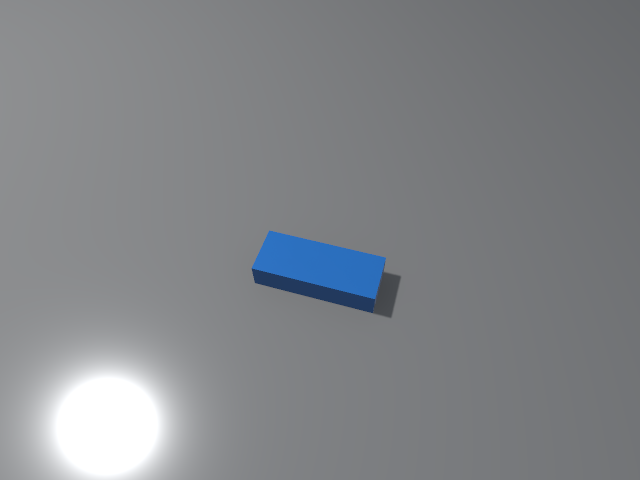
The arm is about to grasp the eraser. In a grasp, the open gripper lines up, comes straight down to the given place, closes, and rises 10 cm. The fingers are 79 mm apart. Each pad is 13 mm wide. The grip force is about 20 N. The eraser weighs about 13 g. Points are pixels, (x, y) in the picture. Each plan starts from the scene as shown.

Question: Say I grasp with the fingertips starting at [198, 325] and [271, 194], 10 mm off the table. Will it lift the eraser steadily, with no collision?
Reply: No

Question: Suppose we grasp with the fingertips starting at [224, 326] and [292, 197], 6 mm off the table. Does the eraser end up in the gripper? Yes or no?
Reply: Yes

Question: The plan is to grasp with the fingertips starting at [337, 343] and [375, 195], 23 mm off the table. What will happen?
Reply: The fingers miss it, and close on air.

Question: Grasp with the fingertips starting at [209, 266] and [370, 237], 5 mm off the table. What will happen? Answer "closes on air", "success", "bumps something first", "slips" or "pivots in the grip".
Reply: slips

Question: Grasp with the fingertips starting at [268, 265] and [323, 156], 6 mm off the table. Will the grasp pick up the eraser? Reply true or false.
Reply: false

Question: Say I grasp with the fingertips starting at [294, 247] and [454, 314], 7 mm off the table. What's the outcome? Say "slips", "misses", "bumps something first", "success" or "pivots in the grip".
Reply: bumps something first
